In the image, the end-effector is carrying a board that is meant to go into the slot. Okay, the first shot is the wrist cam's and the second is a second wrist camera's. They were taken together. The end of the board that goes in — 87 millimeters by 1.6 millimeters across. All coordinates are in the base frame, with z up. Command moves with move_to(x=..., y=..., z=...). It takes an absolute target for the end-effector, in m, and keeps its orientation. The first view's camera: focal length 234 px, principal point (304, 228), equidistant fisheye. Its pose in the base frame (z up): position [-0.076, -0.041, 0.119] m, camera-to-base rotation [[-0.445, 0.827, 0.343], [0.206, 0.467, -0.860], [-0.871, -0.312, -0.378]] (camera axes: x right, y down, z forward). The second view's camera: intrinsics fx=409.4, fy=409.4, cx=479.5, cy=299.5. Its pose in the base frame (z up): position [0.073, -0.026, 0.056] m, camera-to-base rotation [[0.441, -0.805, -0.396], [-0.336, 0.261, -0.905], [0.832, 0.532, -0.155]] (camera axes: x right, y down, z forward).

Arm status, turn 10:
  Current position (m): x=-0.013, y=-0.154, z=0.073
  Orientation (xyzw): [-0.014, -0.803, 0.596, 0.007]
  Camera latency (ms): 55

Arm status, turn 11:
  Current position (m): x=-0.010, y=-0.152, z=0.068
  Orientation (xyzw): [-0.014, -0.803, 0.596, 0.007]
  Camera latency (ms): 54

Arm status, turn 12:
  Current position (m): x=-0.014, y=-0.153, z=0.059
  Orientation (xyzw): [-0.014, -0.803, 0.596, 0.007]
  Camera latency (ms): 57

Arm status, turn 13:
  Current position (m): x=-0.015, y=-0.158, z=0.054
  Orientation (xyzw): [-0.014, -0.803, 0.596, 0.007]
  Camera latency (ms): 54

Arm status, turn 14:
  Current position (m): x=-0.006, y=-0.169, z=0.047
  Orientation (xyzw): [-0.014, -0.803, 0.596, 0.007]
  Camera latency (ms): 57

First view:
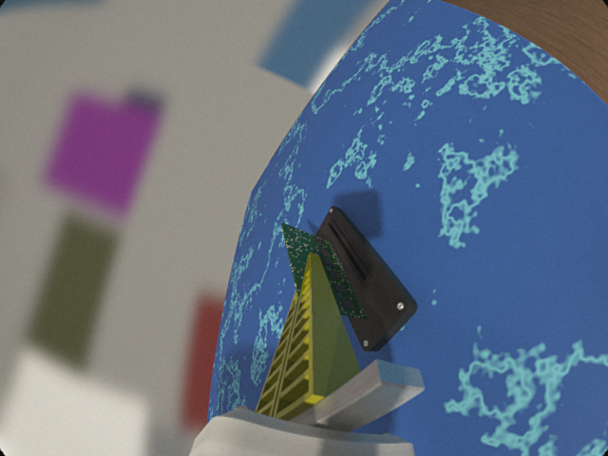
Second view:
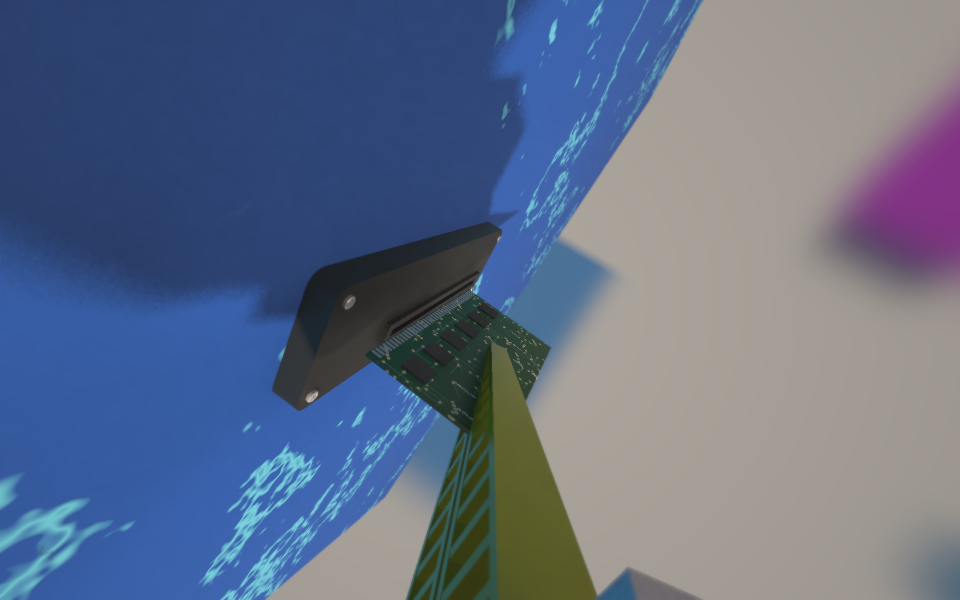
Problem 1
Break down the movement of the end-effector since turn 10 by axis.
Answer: x=0.007, y=-0.015, z=-0.026
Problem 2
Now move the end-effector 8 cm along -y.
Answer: move_to(x=-0.006, y=-0.249, z=0.047)
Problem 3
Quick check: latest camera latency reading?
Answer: 57 ms
